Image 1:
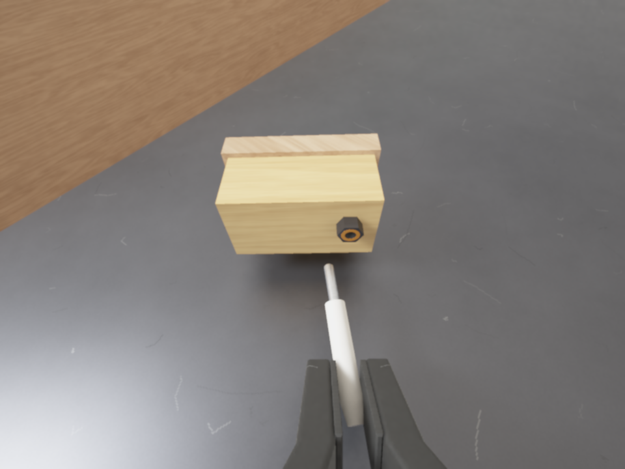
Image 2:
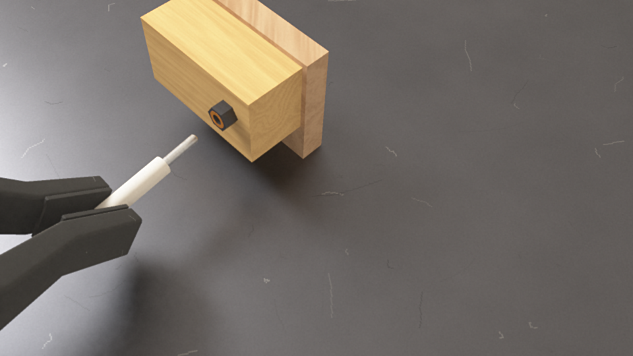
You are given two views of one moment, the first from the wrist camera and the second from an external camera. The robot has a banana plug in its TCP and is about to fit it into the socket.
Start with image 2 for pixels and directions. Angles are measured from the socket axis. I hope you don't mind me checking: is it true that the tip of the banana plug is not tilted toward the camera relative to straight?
Yes
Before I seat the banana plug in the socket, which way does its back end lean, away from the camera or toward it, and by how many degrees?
Toward the camera, by 4 degrees.
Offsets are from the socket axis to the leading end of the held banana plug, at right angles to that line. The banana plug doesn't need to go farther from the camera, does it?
No, it doesn't.
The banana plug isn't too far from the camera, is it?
Yes, it is.
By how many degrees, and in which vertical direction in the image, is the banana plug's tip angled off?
5° up
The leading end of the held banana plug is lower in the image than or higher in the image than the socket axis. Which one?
Lower
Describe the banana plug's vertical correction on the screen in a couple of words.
Move it up
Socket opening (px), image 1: [350, 235]
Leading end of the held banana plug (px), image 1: [328, 265]
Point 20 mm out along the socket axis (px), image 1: [355, 278]
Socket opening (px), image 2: [216, 119]
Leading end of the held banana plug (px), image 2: [195, 137]
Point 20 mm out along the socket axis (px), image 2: [175, 147]
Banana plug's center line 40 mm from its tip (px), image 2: [120, 200]
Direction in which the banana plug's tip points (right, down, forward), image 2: [0.62, -0.62, 0.48]
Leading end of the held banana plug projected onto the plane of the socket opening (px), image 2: [205, 130]
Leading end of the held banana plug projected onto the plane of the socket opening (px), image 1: [327, 255]
